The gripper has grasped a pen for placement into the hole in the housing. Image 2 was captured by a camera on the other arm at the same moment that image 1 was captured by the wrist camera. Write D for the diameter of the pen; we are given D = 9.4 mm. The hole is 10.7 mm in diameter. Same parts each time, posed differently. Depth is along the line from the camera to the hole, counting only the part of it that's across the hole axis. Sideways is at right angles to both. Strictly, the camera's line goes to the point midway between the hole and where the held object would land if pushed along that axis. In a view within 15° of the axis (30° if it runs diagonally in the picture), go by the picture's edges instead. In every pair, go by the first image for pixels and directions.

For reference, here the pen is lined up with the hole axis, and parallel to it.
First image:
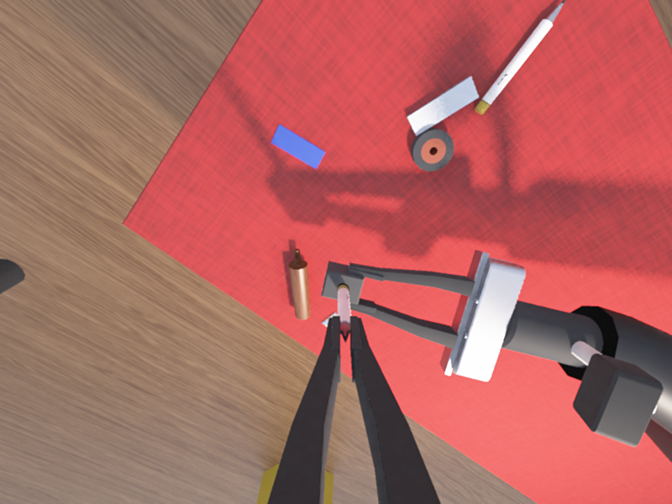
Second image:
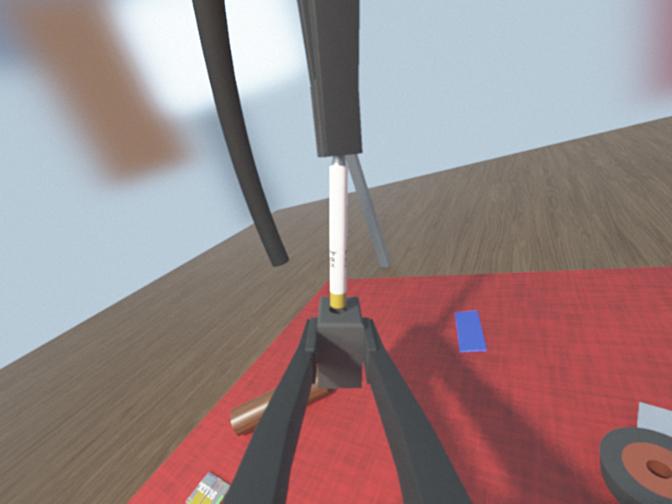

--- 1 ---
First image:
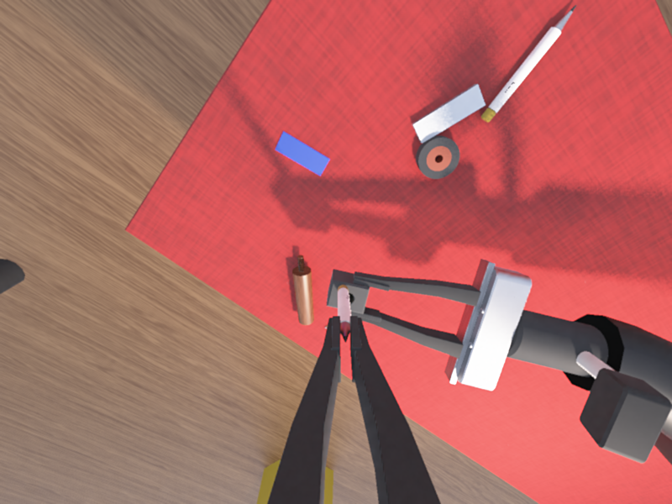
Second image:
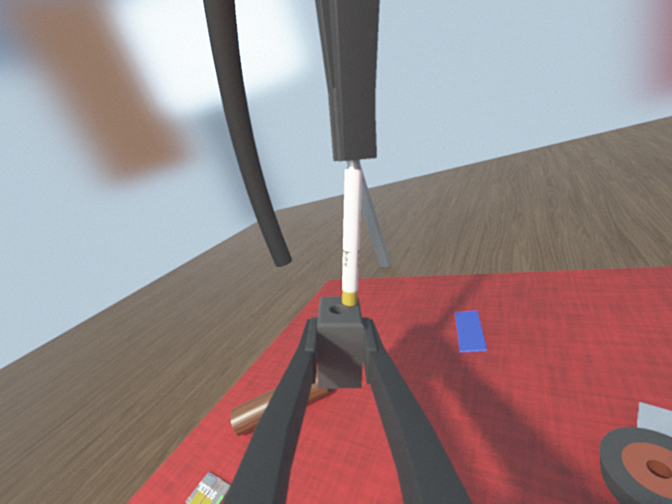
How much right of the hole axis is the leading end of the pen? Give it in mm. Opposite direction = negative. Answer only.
-4.2
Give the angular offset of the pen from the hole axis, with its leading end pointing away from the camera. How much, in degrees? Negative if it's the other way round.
+1

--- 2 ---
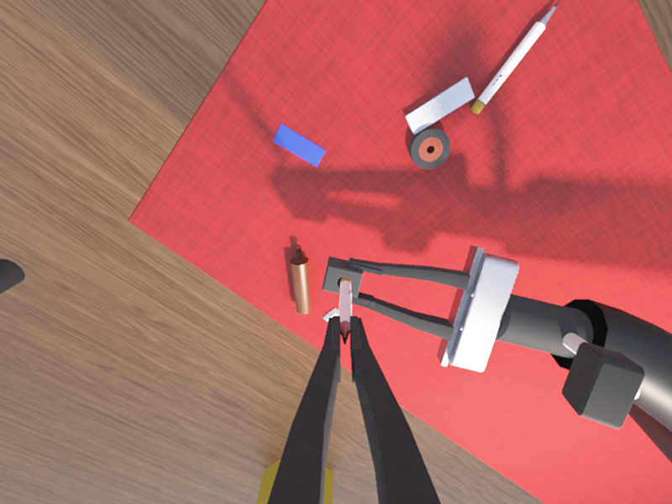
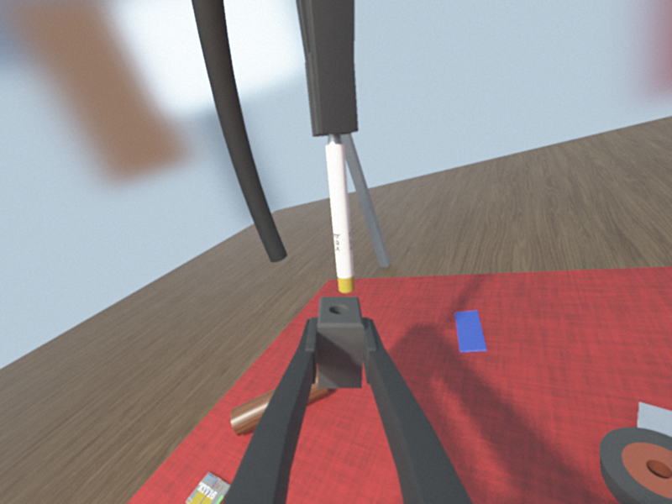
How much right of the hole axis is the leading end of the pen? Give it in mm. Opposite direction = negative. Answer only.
+2.6
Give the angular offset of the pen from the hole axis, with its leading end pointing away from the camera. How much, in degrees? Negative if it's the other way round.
-5

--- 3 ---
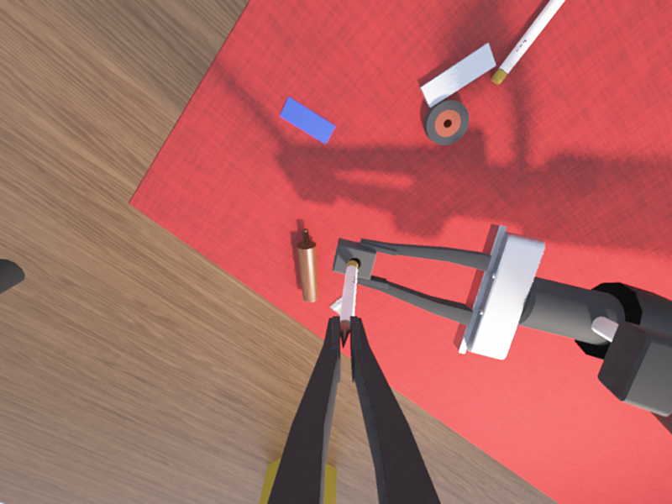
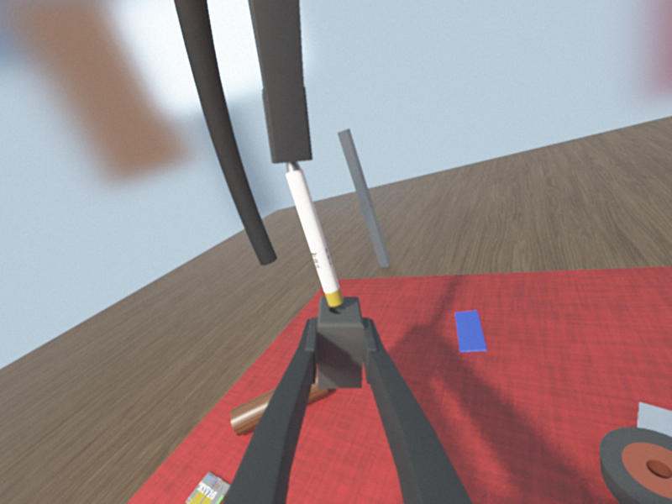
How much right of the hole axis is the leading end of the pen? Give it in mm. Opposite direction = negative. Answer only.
-2.2
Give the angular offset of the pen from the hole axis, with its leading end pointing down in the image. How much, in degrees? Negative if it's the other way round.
-16

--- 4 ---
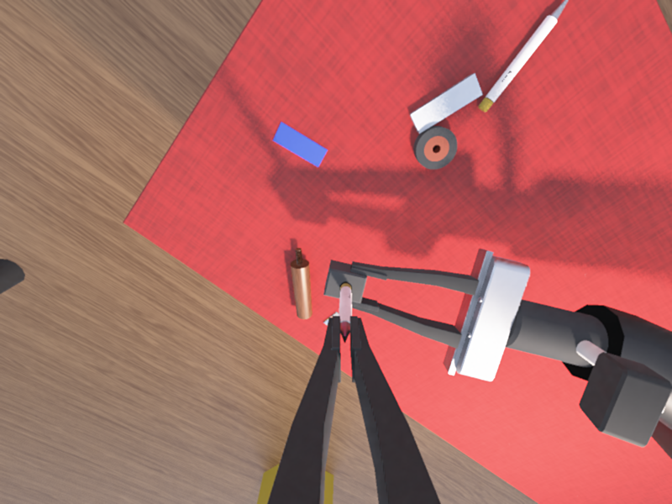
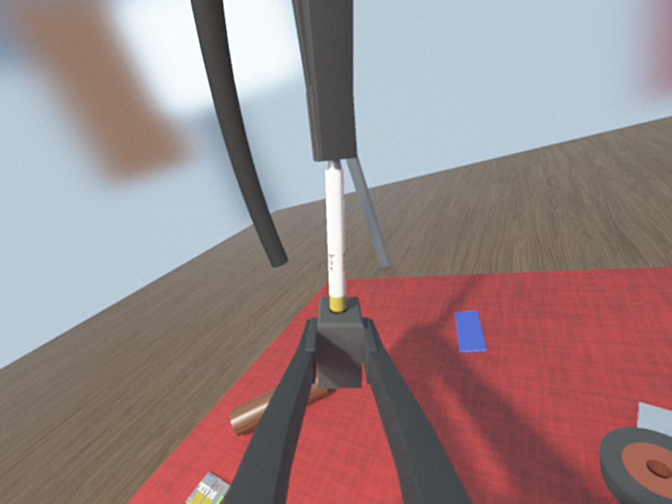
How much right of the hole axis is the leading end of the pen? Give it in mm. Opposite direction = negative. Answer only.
+0.2
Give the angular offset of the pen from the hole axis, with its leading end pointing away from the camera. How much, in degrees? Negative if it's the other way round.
-1

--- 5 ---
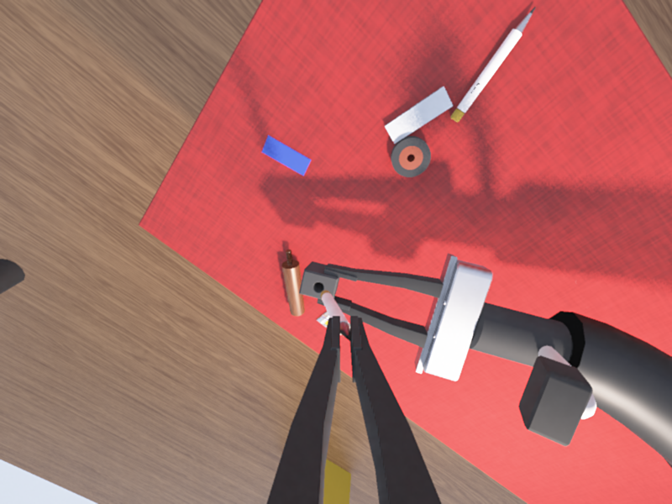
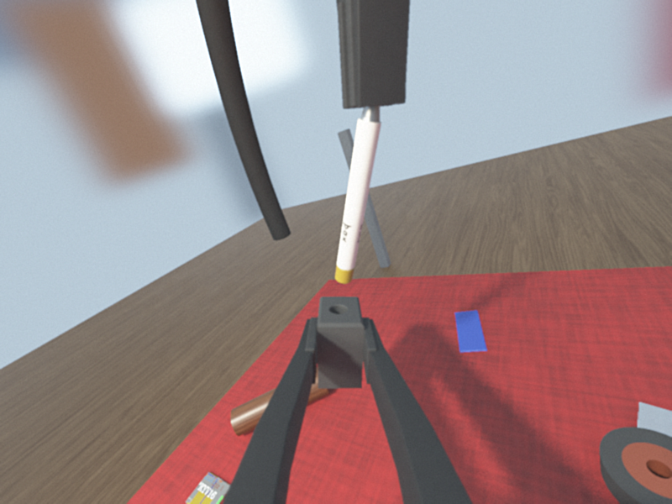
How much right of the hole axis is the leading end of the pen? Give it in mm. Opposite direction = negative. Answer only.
+9.0
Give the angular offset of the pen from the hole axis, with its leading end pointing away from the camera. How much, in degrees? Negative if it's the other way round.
+10
